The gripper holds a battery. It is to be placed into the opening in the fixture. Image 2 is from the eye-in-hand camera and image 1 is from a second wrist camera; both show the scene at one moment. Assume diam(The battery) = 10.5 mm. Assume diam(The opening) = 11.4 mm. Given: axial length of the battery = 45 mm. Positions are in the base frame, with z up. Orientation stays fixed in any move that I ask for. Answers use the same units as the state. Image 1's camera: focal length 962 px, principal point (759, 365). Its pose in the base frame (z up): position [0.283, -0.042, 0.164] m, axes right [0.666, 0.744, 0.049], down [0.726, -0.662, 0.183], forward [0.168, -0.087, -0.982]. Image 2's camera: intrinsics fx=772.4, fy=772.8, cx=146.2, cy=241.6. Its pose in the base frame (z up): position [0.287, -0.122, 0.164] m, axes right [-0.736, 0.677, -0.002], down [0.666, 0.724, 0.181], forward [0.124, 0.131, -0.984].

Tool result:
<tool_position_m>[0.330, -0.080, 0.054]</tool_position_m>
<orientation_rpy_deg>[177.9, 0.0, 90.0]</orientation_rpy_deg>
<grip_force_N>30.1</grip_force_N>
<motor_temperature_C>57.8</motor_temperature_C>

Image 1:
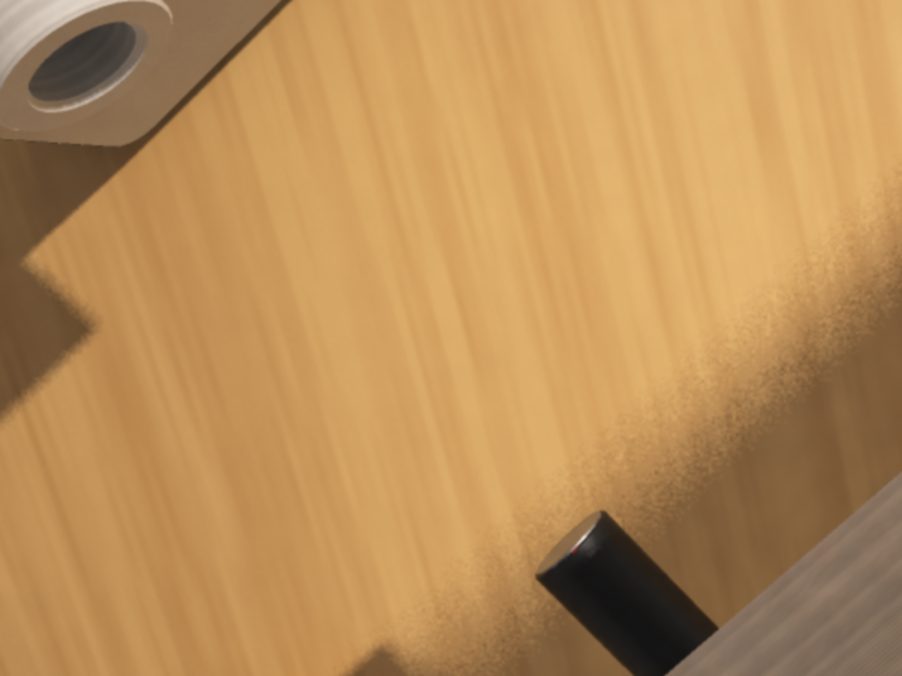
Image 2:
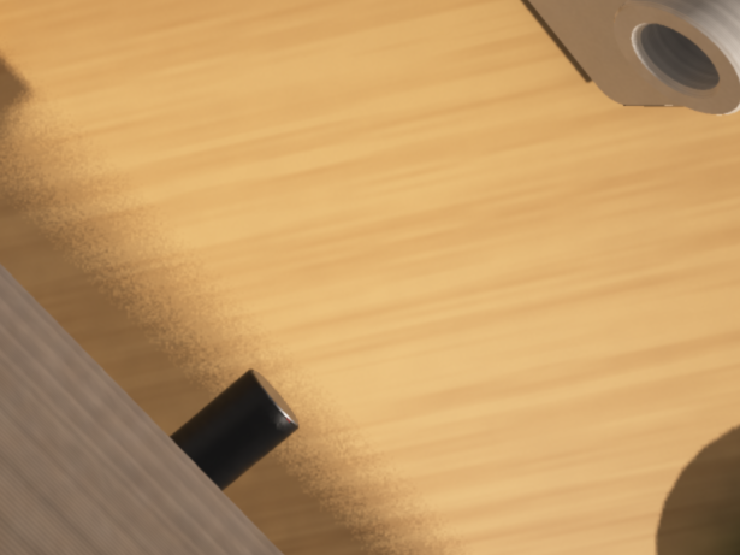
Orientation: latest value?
[177.9, 0.0, 90.0]
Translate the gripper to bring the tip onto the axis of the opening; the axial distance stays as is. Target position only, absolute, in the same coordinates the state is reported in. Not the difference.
[0.330, -0.080, 0.054]
